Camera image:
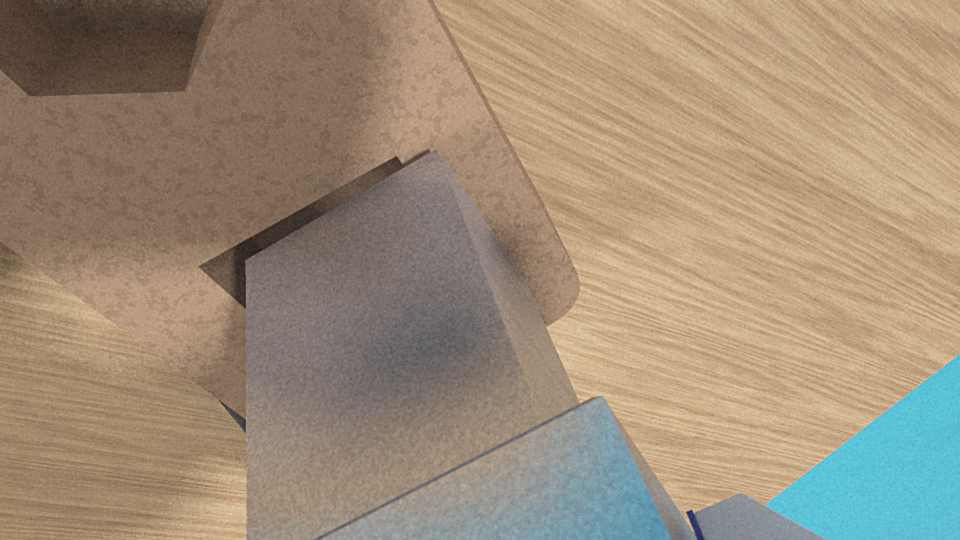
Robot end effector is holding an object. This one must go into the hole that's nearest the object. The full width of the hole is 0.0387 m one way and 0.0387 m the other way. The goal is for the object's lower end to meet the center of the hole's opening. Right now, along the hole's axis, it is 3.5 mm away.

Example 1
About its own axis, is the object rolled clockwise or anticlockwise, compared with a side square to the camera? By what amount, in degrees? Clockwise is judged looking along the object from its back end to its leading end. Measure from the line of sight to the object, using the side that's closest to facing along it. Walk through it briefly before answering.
Across its leading end, its midline runs from (312, 320) to (486, 222)
Square to the camera, that would run from (295, 297) to (495, 248)
So it's rolled about 21° anticlockwise
Answer: Anticlockwise, 21°

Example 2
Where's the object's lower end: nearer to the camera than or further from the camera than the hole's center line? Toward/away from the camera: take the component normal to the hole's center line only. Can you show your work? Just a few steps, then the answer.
Leading end at (397, 272), hole at (359, 283)
Gap along the axis ≈ 3.5 mm
Pushed straight in, it lands at (395, 260)
Its miss has a component of 17.9 px nearer to the camera
Scale that way ≈ 4.2 px/mm
Offset = 17.9 / 4.2 = 4.3 mm
Answer: Nearer

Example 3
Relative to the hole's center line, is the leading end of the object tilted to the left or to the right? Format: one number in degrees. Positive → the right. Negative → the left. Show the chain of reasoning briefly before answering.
Leading end at (397, 272)
30 mm back along its center line: (430, 408)
If it were straight, that would be at (423, 407)
The difference has a component of 7.5 px to the right
At about 6.99 px/mm, that's 7.5 / 6.99 = 1.1 mm
Its back end leans asin(1.1 / 30) = 2° that way, so its leading end points to the left
Answer: -2

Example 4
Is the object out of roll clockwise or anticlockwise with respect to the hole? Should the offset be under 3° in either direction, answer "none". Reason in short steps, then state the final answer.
Across its leading end, its midline runs from (312, 320) to (486, 222)
Matched to the hole, that would run from (311, 320) to (486, 223)
So it's rolled about 1° anticlockwise
Answer: none

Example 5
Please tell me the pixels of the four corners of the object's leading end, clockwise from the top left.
(245, 260), (436, 148), (526, 283), (366, 370)

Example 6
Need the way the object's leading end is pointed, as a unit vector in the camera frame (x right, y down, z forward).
[-0.25, -0.65, 0.72]

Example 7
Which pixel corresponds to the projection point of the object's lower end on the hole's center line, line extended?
(360, 296)
